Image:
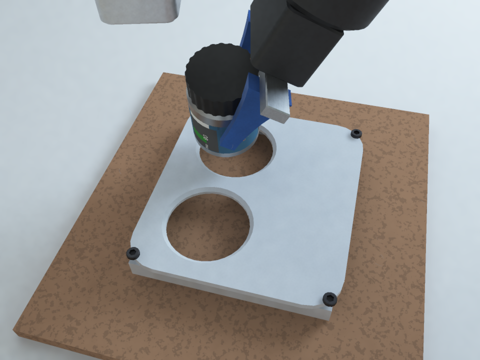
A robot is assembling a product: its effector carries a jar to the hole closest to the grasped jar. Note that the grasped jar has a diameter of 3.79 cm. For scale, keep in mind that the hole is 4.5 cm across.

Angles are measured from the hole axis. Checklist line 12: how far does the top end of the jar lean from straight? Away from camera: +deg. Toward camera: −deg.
-13.5°

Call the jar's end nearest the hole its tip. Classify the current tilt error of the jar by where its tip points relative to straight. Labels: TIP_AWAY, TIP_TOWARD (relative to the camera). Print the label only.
TIP_AWAY

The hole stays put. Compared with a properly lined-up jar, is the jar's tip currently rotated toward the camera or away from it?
The tip is rotated 13.5° away from the camera.

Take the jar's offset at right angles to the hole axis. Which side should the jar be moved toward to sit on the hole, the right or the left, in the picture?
right
